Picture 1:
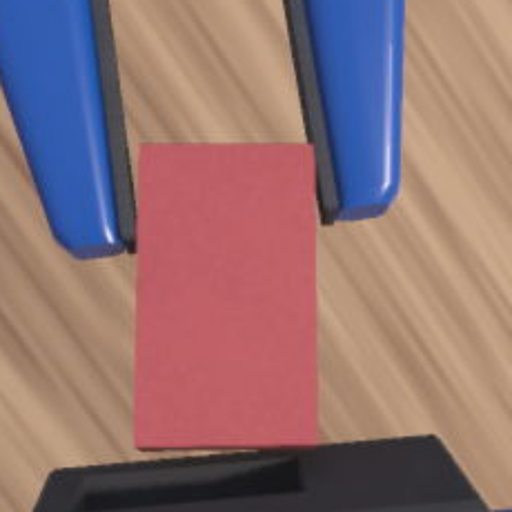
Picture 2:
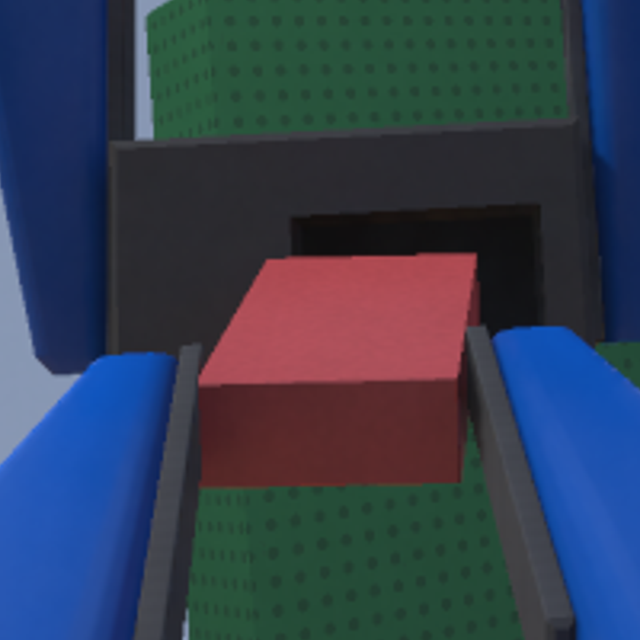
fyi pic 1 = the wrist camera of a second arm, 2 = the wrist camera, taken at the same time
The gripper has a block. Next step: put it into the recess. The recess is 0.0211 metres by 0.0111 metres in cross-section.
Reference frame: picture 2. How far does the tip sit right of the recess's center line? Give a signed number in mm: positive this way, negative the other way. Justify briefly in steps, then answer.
Tip at (373, 298), recess at (418, 276)
Gap along the axis ≈ 2.6 mm
Pushed straight in, it lands at (374, 299)
Its miss has a component of 42.9 px left
Scale that way ≈ 11.97 px/mm
Offset = 42.9 / 11.97 = 3.6 mm
Final answer: -3.6
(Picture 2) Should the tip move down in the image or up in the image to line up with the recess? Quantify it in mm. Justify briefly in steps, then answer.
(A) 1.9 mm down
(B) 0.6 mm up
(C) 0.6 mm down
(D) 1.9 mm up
Tip at (373, 298), recess at (418, 276)
Gap along the axis ≈ 2.6 mm
Pushed straight in, it lands at (374, 299)
Its miss has a component of 23.4 px down in the image
Scale that way ≈ 12.19 px/mm
Offset = 23.4 / 12.19 = 1.9 mm
Final answer: D
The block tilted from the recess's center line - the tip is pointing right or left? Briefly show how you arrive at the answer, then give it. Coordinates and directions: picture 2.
Tip at (373, 298)
20 mm back along its center line: (345, 383)
If it were straight, that would be at (362, 288)
The difference has a component of 16.5 px left
At about 14.17 px/mm, that's 16.5 / 14.17 = 1.2 mm
Its tail end leans asin(1.2 / 20) = 3° that way, so its tip points right
Final answer: right
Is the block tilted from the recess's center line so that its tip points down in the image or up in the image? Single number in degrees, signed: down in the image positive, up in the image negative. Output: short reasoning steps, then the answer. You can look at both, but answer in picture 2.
Tip at (373, 298)
20 mm back along its center line: (345, 383)
If it were straight, that would be at (362, 288)
The difference has a component of 95.3 px down in the image
At about 14.51 px/mm, that's 95.3 / 14.51 = 6.6 mm
Its tail end leans asin(6.6 / 20) = 19° that way, so its tip points up in the image
Final answer: -19
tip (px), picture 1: (227, 448)
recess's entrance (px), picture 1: (190, 483)
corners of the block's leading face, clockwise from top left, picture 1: (133, 447), (318, 445), (314, 449), (140, 451)
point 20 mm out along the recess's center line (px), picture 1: (173, 273)
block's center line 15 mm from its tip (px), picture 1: (227, 293)
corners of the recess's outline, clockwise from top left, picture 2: (289, 216), (539, 202), (548, 336), (293, 351)
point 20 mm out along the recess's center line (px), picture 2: (414, 262)
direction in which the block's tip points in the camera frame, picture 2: [0.02, -0.09, 1.00]
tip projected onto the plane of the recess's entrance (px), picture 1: (229, 474)
